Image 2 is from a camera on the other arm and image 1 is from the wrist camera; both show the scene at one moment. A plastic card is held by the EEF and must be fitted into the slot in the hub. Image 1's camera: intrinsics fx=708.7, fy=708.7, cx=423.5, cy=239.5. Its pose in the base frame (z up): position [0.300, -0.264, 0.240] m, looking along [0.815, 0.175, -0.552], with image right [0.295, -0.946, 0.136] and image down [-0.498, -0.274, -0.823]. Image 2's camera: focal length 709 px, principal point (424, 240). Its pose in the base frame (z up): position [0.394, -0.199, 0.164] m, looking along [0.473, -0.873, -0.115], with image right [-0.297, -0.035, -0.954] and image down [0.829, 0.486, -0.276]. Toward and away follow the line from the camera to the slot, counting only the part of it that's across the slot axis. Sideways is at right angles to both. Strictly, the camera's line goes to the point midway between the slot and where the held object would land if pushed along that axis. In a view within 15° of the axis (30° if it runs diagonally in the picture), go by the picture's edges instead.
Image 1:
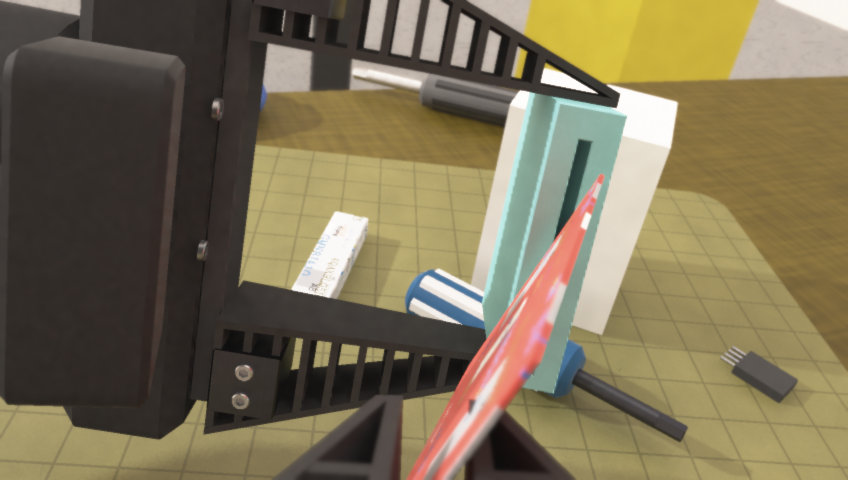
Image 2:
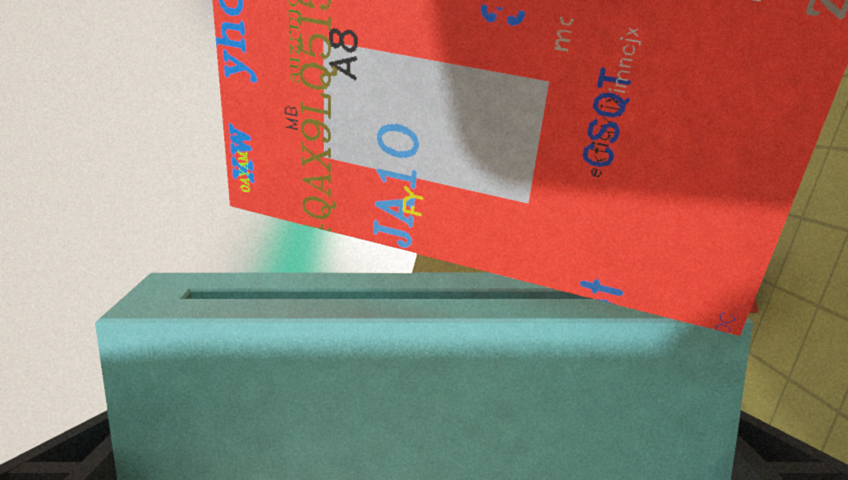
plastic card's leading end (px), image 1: (532, 276)
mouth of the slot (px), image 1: (554, 263)
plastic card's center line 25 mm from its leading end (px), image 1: (510, 320)
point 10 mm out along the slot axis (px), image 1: (561, 277)
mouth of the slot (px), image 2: (437, 293)
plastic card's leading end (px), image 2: (462, 264)
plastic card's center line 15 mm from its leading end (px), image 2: (478, 127)
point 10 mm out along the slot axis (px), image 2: (438, 206)
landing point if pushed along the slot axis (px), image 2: (461, 311)
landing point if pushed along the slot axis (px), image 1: (529, 268)

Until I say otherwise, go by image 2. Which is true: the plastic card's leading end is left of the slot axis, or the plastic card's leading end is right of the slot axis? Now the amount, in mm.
2.6 mm right

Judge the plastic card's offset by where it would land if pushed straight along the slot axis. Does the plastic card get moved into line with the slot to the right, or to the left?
left

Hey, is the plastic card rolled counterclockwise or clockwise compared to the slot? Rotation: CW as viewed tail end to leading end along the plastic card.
clockwise

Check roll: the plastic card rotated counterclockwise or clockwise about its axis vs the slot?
clockwise

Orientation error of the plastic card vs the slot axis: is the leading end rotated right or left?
left

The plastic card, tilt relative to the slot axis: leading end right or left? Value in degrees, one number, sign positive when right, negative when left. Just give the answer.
-5

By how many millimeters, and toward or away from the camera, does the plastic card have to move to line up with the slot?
5.1 mm away from the camera.

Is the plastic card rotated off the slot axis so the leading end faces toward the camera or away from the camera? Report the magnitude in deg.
15° away

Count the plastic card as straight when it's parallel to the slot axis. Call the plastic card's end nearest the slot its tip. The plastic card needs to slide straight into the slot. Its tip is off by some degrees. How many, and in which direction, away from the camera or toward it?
15 degrees, away from the camera.
